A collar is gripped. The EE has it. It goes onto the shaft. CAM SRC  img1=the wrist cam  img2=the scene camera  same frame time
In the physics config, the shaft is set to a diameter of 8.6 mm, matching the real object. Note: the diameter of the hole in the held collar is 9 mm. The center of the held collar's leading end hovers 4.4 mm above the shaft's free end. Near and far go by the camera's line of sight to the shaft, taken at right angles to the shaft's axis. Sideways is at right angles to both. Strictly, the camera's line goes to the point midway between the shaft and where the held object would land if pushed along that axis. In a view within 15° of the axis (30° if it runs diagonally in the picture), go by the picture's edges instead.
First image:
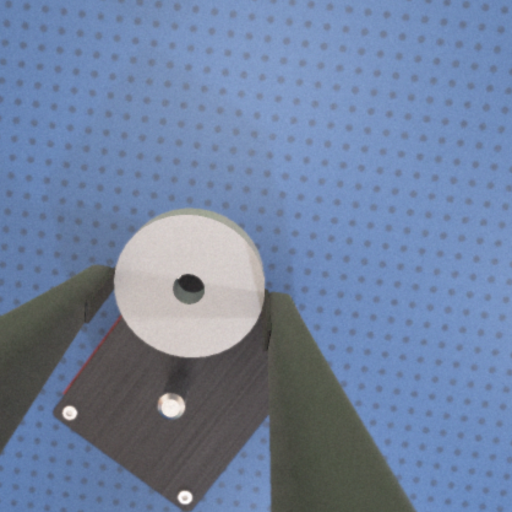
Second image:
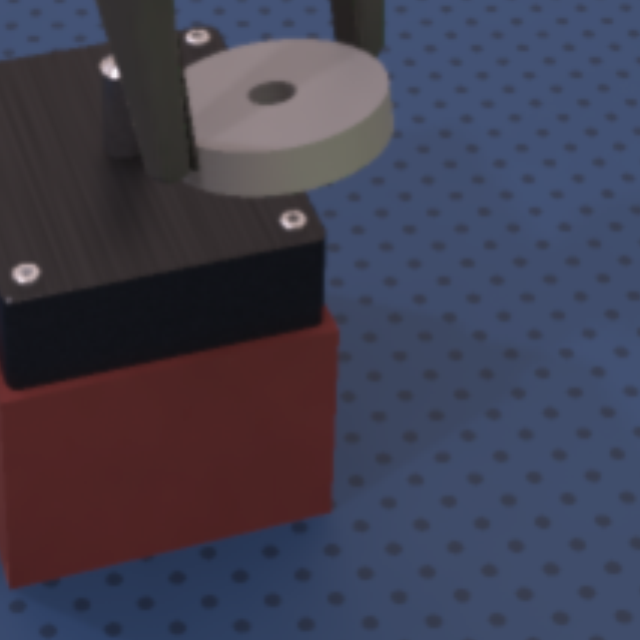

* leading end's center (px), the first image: (192, 278)
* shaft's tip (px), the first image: (170, 408)
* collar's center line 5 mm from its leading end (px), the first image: (190, 284)
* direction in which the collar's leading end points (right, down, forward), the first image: [0.07, -0.30, 0.95]
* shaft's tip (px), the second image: (122, 59)
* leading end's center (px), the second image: (278, 137)
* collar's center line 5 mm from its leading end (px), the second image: (274, 112)
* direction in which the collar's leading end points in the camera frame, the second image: [0.12, 0.93, 0.36]
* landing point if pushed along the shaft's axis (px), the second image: (277, 156)
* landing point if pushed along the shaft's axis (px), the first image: (193, 276)

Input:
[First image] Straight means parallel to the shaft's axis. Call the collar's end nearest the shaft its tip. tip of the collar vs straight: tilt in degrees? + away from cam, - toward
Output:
-11.6°

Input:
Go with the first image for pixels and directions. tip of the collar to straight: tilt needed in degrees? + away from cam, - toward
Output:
+11.6°

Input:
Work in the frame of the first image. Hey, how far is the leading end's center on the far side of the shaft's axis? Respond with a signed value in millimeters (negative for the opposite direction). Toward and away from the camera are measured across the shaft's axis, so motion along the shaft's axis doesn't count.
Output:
-41.4

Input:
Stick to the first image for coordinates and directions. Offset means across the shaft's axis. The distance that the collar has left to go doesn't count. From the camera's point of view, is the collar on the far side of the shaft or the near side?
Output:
The near side
